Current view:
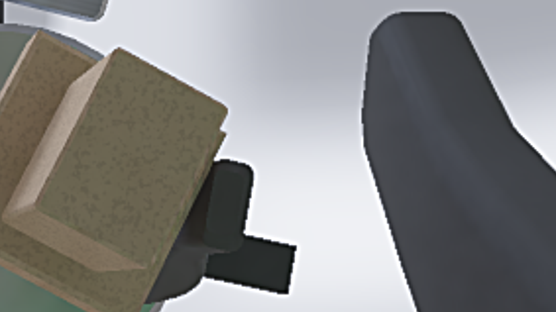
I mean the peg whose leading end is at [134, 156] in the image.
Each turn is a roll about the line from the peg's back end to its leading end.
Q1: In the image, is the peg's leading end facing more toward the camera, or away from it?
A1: toward
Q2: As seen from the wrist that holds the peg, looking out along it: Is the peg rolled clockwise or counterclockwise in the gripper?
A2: counterclockwise
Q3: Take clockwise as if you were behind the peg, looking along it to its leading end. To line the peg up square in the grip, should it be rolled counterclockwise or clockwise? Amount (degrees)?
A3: clockwise, 16 degrees
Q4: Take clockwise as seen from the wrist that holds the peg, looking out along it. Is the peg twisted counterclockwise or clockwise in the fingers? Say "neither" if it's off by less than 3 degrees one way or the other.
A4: counterclockwise
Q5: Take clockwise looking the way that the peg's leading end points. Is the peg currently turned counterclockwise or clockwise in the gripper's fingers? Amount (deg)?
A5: counterclockwise, 16 degrees
